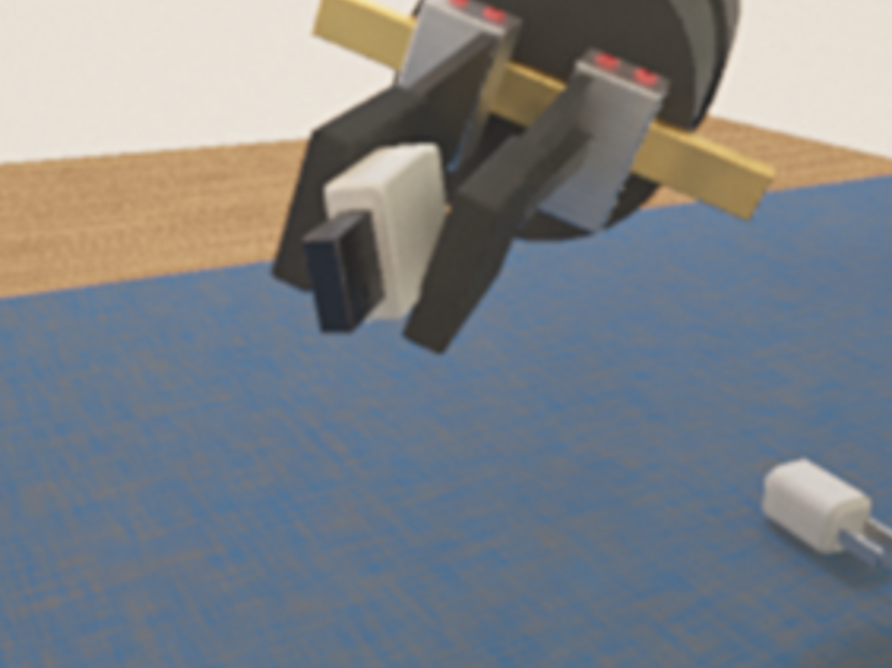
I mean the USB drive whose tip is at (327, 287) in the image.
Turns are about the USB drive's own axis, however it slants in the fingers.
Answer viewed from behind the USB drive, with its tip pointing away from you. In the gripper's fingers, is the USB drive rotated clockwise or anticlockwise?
Clockwise
